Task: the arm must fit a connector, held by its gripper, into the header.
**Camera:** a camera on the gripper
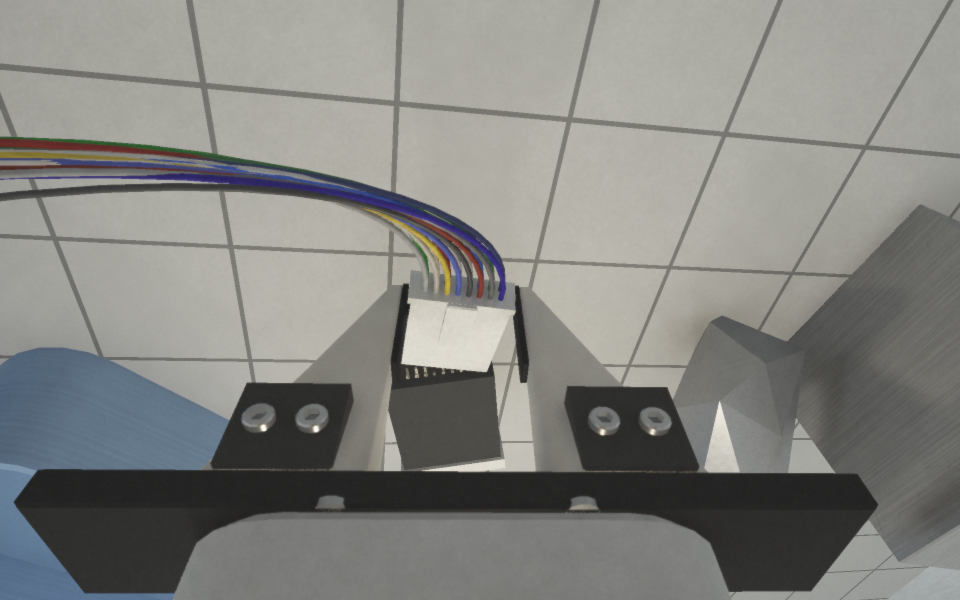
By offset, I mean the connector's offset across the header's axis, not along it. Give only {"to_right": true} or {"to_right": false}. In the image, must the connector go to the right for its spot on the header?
{"to_right": false}

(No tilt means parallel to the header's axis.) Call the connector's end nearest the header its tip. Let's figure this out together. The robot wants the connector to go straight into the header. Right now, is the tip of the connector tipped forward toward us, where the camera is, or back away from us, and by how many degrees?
Back away from us, 16.8 degrees.

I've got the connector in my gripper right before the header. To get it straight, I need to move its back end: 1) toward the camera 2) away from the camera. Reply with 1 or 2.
2

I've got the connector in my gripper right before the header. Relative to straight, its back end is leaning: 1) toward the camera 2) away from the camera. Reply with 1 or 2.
1

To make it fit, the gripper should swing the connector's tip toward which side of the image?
Right

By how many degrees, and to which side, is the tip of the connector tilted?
12.4° to the left

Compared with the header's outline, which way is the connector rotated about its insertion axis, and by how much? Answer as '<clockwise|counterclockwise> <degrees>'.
clockwise 5.7

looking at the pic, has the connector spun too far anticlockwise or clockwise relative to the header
clockwise

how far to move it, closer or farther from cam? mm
farther, 1.3 mm

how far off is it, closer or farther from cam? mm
closer, 1.3 mm
